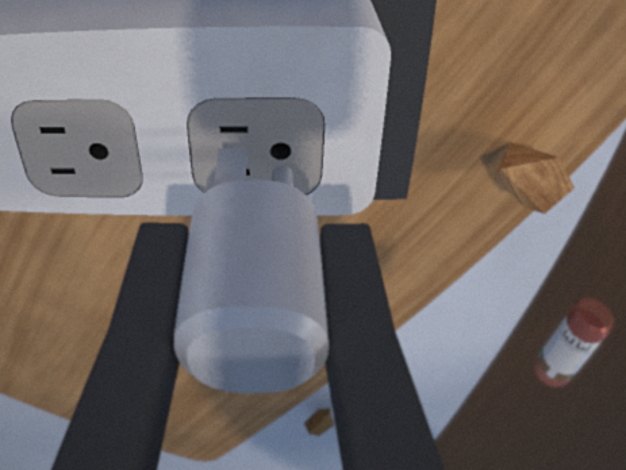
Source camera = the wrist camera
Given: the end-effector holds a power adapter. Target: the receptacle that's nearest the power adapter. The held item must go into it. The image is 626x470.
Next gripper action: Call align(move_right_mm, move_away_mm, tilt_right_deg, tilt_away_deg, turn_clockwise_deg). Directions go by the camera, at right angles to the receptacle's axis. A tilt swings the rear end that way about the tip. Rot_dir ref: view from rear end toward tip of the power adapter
align(-0.2, -0.1, 0, 0, 0)
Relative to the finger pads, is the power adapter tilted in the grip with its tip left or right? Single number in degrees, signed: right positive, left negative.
0
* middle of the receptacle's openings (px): x=256, y=151
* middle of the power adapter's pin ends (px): x=256, y=172
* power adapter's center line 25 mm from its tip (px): x=254, y=250
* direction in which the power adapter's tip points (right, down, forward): [-0.01, -0.55, 0.84]
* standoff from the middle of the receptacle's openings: 8 mm
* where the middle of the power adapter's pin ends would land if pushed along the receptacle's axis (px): x=257, y=151
